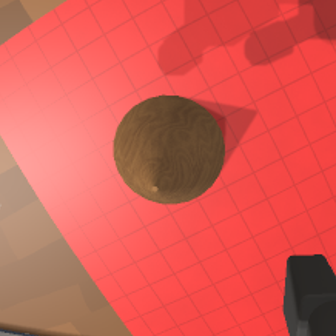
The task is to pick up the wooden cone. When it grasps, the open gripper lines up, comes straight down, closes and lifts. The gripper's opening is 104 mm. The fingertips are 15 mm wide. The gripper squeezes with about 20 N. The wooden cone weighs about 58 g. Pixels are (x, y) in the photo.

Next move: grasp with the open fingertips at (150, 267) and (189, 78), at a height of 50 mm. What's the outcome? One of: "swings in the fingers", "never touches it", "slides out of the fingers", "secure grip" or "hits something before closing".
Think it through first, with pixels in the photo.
Way in: clear.
The fingers overlap it by 24 mm from their tips.
Width at the pads: 23 mm
Once gripped, the pads press on it about 25° from head-on.
Weight: about 58 g
Center of mass: (165, 159), 4 mm horizontally from the middle of where it's gripped
The pads can hold that.
Answer: secure grip
